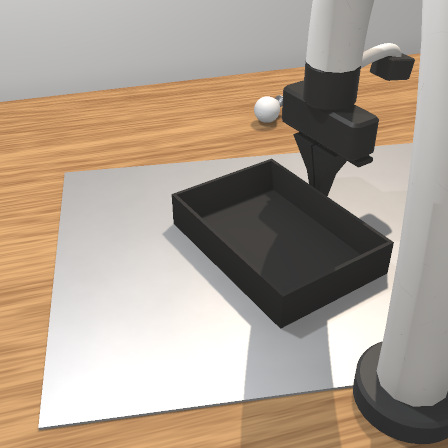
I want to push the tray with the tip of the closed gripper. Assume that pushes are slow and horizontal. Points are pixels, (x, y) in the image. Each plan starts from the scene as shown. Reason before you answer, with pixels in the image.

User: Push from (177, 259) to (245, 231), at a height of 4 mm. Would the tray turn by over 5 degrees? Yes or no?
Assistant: Center of mass: (275, 238)
Looking along the push, its line passes 36 mm left of the center of mass.
Pushing on the left turns it clockwise.
Answer: Yes

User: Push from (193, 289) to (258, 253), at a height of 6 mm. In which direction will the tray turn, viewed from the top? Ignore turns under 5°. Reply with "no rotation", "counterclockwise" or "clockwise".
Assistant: Center of mass: (275, 238)
Looking along the push, its line passes 1 mm right of the center of mass.
That leaves almost no lever to turn it.
Answer: no rotation

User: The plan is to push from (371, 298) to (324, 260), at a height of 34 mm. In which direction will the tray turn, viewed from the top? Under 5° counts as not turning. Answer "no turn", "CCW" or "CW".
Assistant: Center of mass: (275, 238)
The line of the push goes through the center of mass.
That leaves almost no lever to turn it.
Answer: no turn
